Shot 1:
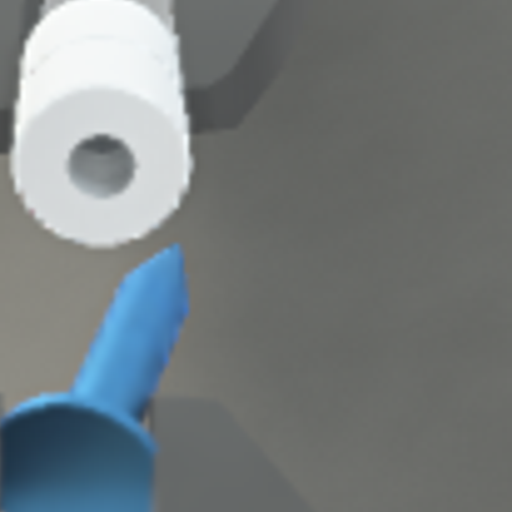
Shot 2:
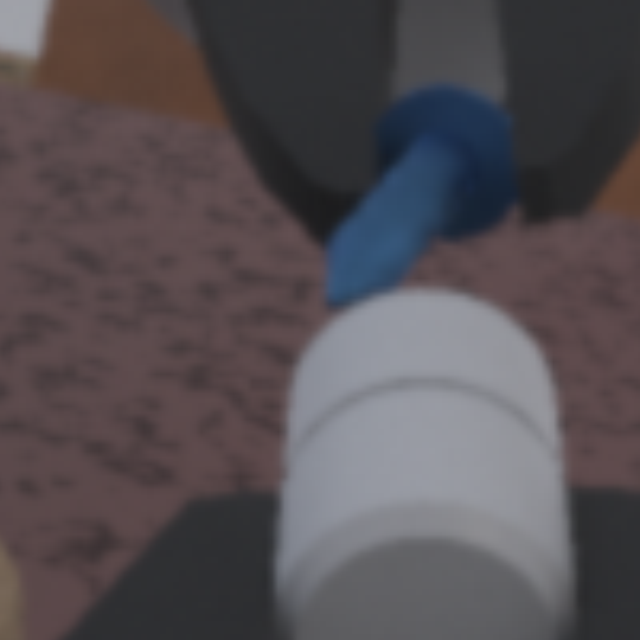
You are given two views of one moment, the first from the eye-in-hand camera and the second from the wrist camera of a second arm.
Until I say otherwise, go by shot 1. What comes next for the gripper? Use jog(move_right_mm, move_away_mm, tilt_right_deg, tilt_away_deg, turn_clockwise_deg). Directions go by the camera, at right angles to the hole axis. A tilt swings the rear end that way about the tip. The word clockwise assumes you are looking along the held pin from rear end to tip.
jog(-5.2, -0.4, 14, -5, 0)
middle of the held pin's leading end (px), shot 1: (176, 247)
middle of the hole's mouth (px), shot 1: (101, 166)
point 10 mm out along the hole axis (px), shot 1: (101, 217)
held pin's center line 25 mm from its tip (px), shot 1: (88, 447)
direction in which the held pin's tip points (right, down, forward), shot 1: [0.26, -0.52, 0.81]
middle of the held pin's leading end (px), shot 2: (330, 304)
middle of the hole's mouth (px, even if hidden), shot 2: (422, 407)
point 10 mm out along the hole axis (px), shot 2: (421, 327)
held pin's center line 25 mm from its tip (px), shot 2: (435, 176)
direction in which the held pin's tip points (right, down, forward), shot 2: [-0.25, 0.39, -0.89]
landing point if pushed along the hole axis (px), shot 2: (323, 421)
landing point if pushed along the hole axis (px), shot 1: (169, 168)
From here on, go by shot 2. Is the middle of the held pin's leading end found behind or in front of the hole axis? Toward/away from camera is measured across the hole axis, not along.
behind
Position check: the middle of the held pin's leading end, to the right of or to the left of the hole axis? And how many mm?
left, 5.1 mm
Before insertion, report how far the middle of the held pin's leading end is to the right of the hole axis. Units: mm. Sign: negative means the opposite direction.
-5.1
